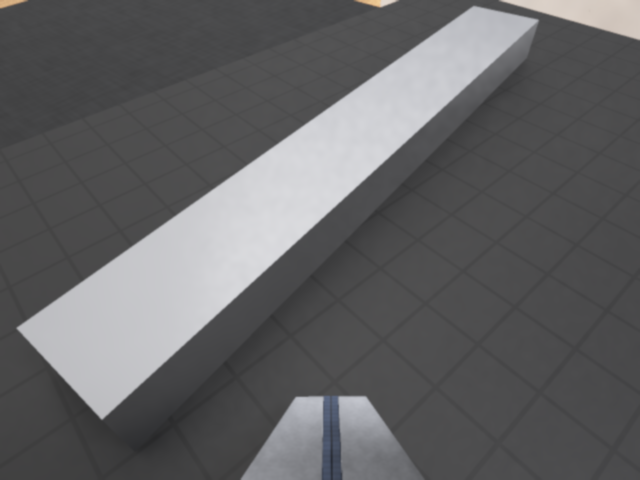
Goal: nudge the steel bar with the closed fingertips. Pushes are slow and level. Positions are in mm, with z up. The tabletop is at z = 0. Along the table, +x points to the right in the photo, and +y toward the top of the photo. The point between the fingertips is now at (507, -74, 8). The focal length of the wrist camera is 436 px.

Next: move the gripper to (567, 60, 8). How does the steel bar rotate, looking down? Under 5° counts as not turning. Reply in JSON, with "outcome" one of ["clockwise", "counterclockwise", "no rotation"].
{"outcome": "no rotation"}

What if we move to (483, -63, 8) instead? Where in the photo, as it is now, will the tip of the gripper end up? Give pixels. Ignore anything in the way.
(238, 364)

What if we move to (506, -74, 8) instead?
(326, 405)

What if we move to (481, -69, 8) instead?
(227, 387)

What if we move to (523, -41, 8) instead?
(385, 295)

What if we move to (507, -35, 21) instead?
(328, 251)
